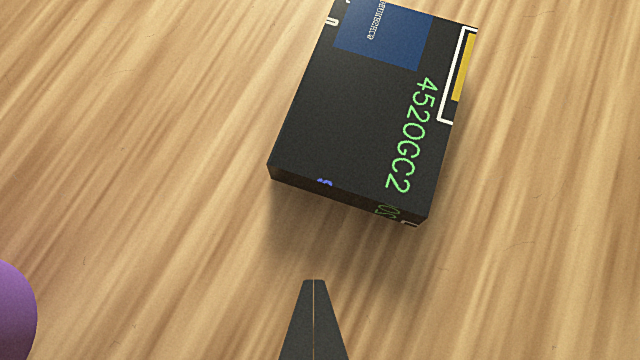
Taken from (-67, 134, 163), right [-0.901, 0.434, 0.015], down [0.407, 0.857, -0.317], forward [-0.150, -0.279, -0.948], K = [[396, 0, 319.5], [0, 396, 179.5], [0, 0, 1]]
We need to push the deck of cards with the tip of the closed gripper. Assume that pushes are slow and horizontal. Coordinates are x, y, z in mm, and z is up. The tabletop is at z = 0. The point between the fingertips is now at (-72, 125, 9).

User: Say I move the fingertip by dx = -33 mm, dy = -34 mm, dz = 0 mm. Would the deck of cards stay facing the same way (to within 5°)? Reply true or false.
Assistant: true
